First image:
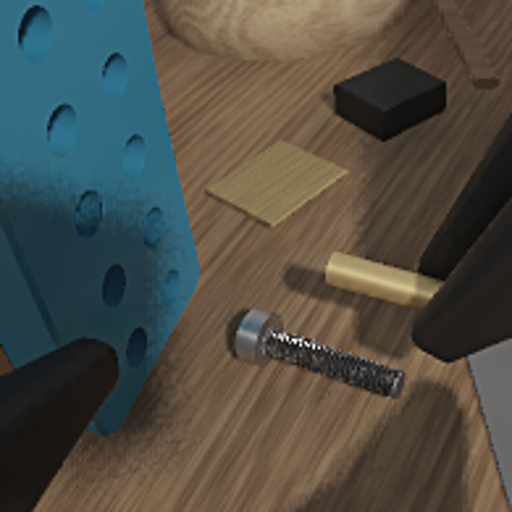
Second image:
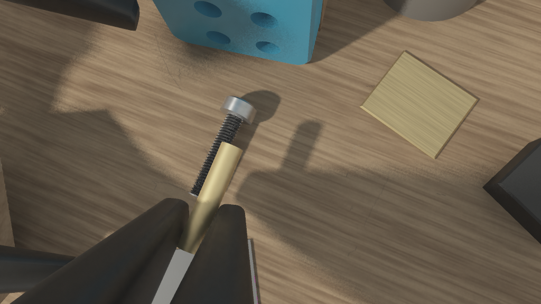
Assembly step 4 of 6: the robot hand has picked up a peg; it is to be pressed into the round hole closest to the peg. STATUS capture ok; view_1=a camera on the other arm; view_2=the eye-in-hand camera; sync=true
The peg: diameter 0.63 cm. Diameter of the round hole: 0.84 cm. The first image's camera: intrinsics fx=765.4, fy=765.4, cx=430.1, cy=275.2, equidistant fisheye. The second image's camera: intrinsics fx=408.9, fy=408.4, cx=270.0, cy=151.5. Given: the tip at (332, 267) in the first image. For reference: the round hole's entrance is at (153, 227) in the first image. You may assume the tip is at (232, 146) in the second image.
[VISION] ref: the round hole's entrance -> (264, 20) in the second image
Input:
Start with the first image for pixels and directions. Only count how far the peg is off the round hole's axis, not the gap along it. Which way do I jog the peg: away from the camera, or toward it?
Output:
toward

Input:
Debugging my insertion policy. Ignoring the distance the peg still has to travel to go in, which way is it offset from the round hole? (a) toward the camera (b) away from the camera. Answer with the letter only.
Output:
b

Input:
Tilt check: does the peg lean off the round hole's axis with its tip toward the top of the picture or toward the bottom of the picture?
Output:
up

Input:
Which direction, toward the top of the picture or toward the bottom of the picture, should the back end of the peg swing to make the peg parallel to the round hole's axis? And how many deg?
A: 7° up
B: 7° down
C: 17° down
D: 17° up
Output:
A

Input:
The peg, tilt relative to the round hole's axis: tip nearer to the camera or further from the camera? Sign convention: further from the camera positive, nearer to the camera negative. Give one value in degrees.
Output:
+5

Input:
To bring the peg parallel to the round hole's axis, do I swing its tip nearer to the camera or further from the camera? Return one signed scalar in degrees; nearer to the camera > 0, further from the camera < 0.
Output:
+5
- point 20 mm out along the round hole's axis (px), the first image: (245, 240)
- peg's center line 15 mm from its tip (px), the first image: (407, 289)
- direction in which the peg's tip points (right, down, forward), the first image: [-0.94, -0.26, 0.21]
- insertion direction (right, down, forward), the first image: [-0.98, -0.14, 0.13]
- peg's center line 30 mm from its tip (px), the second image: (188, 249)
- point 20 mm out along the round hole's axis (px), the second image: (246, 85)
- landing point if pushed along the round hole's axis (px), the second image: (264, 26)
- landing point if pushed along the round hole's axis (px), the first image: (156, 241)
